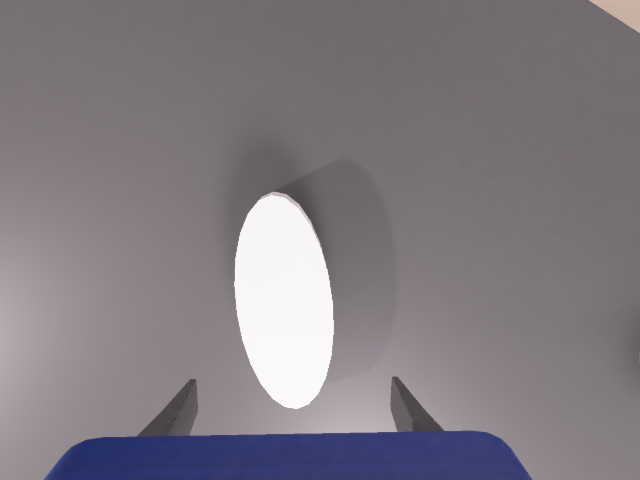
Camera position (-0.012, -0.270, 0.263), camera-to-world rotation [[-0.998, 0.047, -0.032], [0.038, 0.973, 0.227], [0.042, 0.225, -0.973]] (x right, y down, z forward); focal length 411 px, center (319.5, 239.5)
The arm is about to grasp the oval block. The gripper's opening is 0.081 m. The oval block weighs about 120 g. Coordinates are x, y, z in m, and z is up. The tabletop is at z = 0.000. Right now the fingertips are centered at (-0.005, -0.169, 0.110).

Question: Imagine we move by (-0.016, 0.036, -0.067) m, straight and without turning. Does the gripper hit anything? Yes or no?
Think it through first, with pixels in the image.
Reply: Path of the gripper's tip: (295, 393) to (326, 378)
Height above the table: 0.110 m to 0.042 m
Nothing is in the way.
Answer: No

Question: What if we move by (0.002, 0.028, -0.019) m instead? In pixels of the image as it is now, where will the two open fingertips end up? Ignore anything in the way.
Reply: (210, 422) and (379, 419)

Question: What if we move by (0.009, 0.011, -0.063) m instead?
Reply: (211, 347) and (352, 346)

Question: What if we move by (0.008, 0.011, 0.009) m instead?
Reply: (174, 434) and (376, 431)

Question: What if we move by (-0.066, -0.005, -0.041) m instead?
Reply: (345, 331) and (499, 330)

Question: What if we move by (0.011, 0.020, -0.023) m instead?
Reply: (190, 404) and (358, 402)

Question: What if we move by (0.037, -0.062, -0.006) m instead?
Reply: (89, 251) and (296, 251)

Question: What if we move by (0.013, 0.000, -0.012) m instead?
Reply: (173, 381) and (356, 378)

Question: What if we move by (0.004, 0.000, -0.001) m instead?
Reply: (188, 393) and (381, 391)
